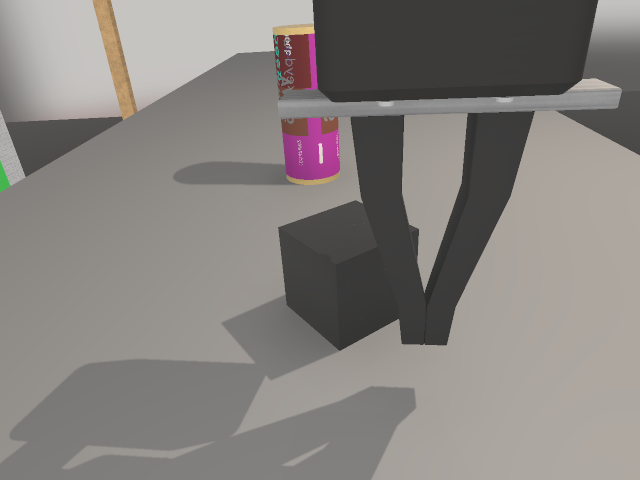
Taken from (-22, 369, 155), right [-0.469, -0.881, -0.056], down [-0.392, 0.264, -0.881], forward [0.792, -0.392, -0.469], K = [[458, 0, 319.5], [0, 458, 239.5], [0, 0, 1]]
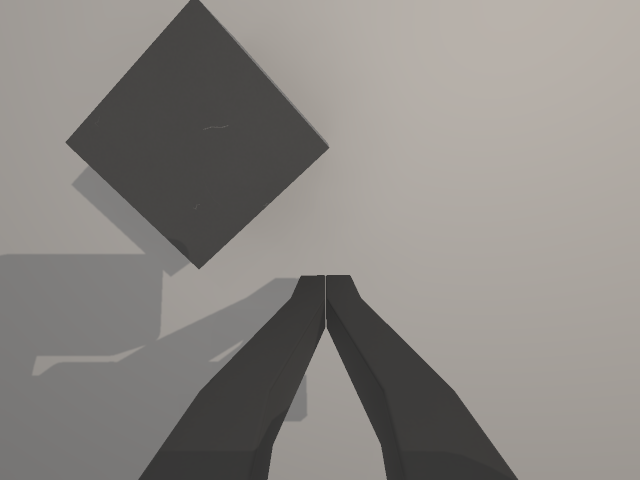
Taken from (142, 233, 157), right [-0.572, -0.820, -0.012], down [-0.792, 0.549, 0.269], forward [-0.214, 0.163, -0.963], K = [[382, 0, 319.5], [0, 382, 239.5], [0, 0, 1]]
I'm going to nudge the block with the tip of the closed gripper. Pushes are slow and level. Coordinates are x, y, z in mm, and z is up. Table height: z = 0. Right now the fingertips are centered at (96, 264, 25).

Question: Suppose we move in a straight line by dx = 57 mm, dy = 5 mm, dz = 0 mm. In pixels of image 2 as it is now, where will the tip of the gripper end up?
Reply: (218, 170)

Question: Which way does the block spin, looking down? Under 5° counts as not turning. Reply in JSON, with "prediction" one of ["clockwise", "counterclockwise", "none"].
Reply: {"prediction": "clockwise"}

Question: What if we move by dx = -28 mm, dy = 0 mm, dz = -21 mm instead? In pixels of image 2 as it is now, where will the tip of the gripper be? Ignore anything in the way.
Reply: (362, 319)

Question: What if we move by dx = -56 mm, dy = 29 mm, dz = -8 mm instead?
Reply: (345, 415)
